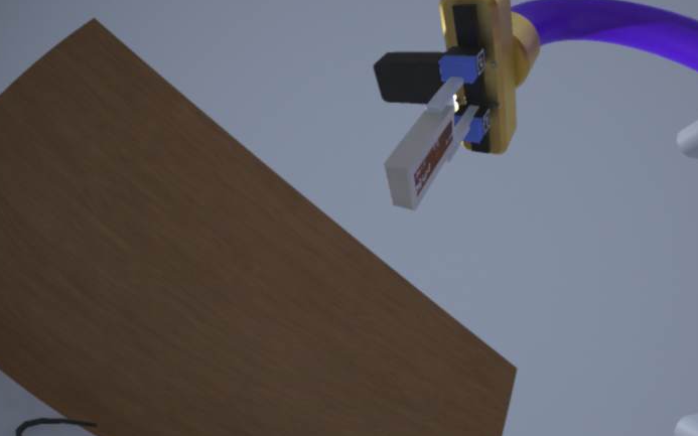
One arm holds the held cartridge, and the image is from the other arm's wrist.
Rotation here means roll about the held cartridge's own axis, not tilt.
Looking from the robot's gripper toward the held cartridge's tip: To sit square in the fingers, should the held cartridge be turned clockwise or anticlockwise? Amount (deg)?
clockwise, 6°
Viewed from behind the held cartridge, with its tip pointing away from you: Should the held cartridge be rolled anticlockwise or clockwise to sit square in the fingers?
clockwise
